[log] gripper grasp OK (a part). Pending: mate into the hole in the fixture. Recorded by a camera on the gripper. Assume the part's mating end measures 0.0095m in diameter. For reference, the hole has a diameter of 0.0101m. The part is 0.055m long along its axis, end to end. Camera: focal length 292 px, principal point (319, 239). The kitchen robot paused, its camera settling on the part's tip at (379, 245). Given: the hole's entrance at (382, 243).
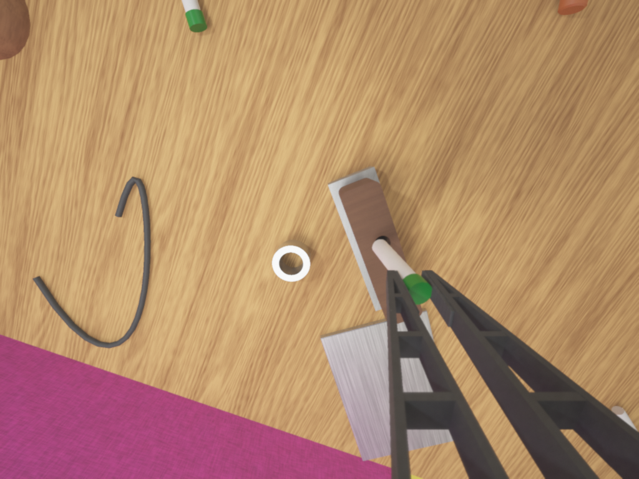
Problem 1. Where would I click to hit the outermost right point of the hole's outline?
(390, 243)

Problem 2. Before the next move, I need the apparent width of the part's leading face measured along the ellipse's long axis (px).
14 px

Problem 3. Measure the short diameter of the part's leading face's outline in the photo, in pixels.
12 px

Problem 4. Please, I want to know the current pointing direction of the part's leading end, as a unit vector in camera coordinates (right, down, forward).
[-0.13, -0.36, 0.92]

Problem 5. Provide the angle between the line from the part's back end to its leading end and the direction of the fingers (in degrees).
8°

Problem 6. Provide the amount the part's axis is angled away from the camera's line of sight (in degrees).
30°

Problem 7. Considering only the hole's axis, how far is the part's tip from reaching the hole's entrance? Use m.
0.006 m

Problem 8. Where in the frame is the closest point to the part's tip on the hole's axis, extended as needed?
(384, 246)

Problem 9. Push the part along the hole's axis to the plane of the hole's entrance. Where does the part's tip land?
(377, 243)

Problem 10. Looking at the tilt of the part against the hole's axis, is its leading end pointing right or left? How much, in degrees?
left, 8°

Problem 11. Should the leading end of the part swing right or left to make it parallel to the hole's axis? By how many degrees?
right, 8°

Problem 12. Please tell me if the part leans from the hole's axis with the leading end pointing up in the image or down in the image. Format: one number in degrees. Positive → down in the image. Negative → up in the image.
-6

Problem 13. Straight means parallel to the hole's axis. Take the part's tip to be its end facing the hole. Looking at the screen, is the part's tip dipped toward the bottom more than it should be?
No
